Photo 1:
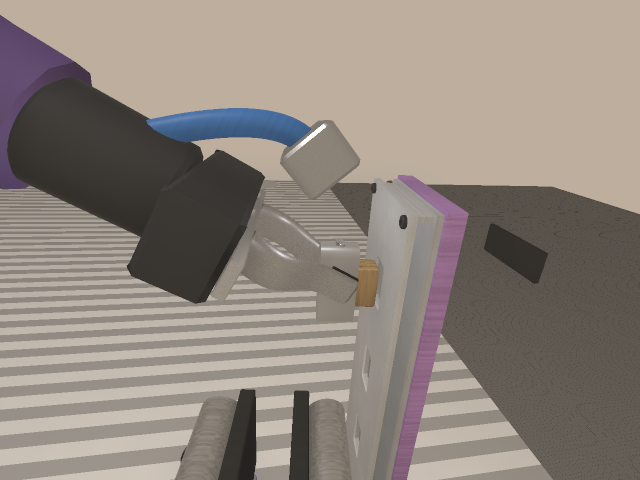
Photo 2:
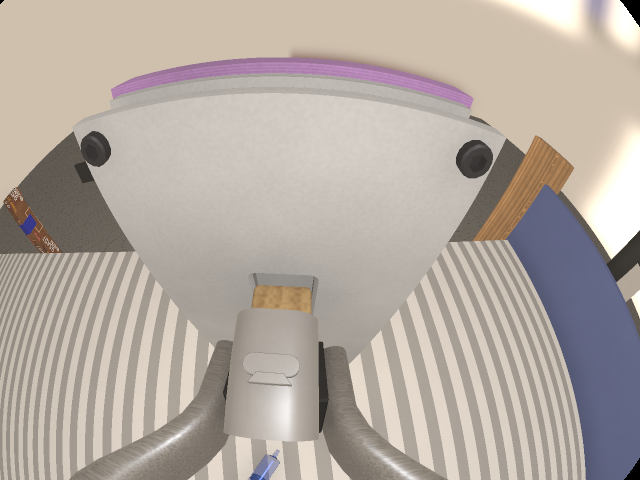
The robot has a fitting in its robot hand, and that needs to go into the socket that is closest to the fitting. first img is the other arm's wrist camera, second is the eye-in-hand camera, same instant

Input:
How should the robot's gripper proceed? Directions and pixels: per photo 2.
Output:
It's lined up and straight, so guide it straight in.

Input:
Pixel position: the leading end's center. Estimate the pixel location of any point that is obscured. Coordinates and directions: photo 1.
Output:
[374, 282]

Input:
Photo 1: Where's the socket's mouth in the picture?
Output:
[377, 283]

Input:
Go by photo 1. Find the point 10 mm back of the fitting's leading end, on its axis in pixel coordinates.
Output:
[358, 282]

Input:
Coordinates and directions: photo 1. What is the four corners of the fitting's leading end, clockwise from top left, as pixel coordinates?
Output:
[374, 260], [379, 270], [374, 306], [370, 294]

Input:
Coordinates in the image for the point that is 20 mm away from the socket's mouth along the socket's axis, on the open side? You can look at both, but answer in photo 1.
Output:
[345, 282]

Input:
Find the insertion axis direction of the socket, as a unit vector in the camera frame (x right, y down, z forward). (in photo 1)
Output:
[1.00, 0.02, 0.09]

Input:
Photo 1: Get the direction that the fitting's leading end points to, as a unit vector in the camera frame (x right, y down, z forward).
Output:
[1.00, 0.02, 0.09]

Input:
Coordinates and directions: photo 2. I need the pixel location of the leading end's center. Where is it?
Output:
[284, 307]

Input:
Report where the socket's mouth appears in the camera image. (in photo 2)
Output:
[284, 301]

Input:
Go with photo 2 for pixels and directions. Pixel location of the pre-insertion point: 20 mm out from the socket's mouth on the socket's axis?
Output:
[280, 368]

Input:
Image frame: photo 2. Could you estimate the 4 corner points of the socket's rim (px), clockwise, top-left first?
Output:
[251, 274], [315, 277], [308, 320], [262, 318]

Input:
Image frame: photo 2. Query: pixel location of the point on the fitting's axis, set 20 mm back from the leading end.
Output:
[280, 375]

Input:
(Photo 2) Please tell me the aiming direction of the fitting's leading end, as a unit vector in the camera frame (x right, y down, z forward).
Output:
[0.00, -0.76, 0.65]

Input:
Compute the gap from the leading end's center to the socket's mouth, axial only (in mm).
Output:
2.0

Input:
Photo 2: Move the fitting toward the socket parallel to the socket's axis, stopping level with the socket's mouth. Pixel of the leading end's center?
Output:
[284, 301]

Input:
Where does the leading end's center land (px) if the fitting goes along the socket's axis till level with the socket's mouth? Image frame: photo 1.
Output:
[377, 283]
